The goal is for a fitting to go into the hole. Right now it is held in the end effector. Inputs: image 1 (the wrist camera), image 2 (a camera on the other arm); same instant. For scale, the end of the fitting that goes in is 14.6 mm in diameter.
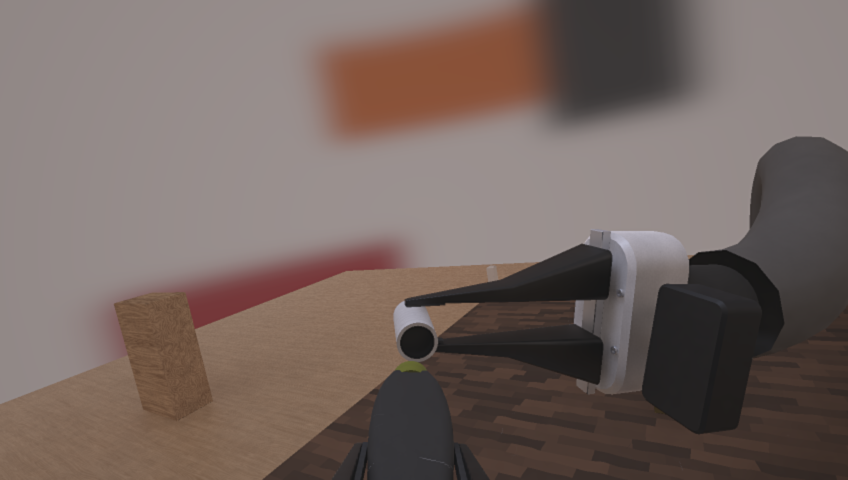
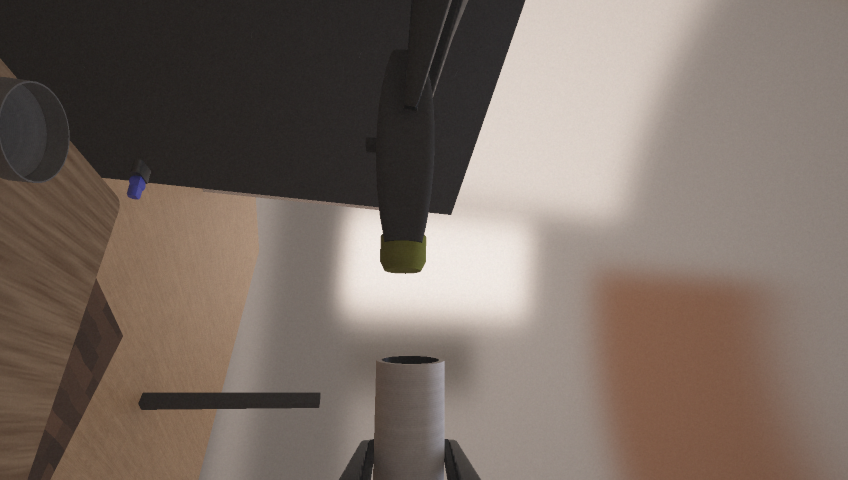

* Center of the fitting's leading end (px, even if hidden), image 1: [410, 374]
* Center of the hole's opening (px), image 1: [417, 342]
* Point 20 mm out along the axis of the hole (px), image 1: [422, 361]
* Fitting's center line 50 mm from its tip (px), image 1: [410, 457]
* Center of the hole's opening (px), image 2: [410, 359]
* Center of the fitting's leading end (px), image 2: [402, 270]
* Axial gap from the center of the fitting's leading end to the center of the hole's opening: 26.2 mm
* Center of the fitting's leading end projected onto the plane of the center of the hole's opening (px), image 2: [401, 357]
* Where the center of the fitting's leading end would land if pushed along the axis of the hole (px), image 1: [406, 348]
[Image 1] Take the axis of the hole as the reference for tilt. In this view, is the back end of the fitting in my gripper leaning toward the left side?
Yes
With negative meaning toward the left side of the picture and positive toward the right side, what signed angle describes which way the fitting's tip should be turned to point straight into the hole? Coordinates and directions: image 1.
-5°
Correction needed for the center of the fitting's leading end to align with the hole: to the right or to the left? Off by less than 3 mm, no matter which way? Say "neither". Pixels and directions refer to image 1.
Right
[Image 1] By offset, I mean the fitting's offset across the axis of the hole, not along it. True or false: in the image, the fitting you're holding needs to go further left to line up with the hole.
False
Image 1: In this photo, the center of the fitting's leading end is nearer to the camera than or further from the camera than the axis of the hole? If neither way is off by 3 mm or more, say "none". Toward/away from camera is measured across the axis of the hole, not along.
none
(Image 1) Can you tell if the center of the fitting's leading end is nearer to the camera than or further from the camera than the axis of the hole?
Further
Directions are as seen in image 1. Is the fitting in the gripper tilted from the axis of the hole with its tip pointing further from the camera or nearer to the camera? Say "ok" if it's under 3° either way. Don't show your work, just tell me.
ok
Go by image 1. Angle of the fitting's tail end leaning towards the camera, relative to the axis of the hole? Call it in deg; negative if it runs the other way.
1
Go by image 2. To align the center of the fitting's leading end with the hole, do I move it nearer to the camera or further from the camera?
Nearer
